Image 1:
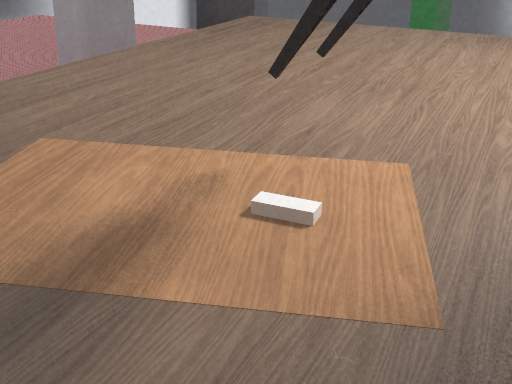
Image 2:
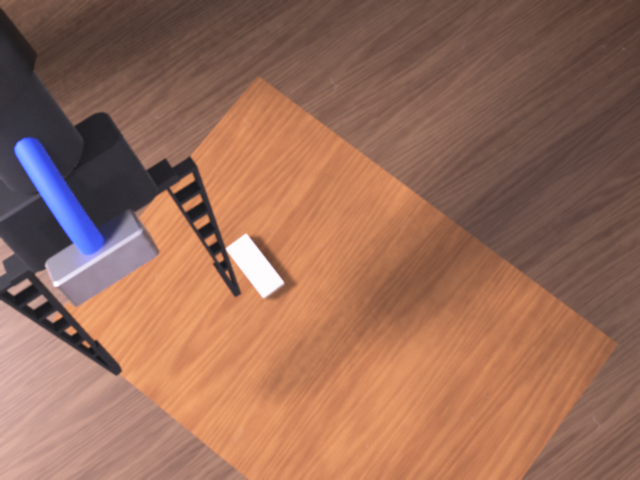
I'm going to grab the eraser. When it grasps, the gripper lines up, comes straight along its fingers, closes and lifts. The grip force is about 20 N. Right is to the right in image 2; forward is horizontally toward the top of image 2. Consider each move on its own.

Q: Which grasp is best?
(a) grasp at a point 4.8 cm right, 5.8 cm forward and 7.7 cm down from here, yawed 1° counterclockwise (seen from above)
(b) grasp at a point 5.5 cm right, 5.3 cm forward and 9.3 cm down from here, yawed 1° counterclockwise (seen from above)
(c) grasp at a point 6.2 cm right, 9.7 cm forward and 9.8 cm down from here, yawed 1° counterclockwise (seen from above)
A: (b)
